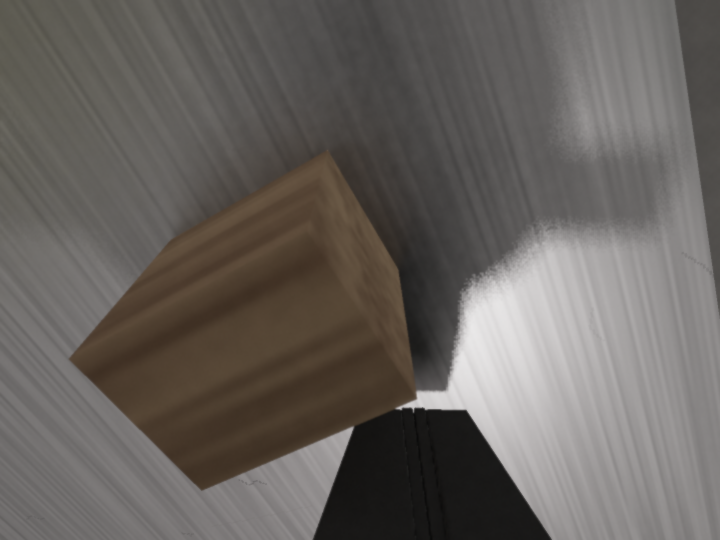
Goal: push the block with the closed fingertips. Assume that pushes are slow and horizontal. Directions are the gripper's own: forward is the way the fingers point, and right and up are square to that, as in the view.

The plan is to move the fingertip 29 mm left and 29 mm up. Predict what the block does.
It slides, and turns clockwise by about 30° (seen from above).

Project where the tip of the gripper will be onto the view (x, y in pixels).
[240, 288]

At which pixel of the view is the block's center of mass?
[270, 304]

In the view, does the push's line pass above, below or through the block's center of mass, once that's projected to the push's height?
Below it
